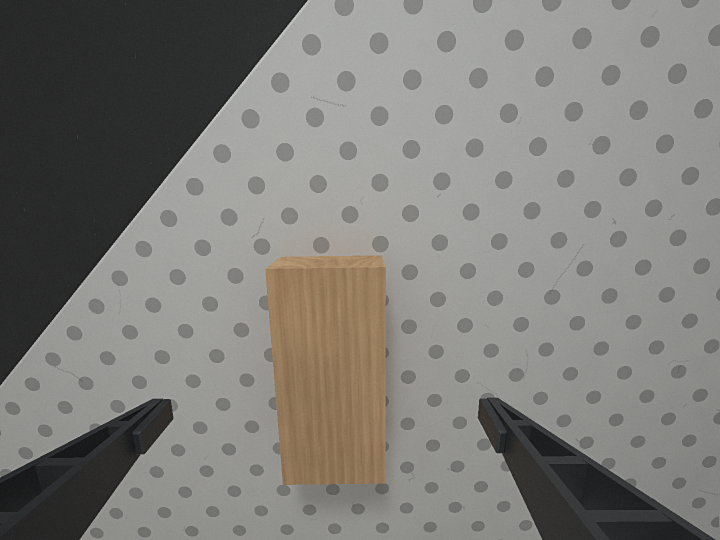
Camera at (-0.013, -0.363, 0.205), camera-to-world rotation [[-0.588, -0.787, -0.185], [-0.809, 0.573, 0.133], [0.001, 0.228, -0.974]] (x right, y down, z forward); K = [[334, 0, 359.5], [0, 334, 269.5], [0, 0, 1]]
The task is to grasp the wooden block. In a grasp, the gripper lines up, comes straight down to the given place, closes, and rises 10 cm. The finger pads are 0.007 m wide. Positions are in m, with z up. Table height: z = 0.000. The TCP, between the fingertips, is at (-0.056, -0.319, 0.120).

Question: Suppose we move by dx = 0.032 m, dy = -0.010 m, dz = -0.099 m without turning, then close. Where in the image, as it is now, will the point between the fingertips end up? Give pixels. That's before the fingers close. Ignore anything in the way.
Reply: (322, 245)

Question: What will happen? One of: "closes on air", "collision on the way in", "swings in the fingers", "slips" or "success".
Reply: closes on air

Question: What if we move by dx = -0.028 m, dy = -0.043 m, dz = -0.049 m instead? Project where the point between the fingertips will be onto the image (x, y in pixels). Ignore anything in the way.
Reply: (455, 330)

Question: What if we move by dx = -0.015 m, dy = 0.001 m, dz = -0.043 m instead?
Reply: (356, 370)
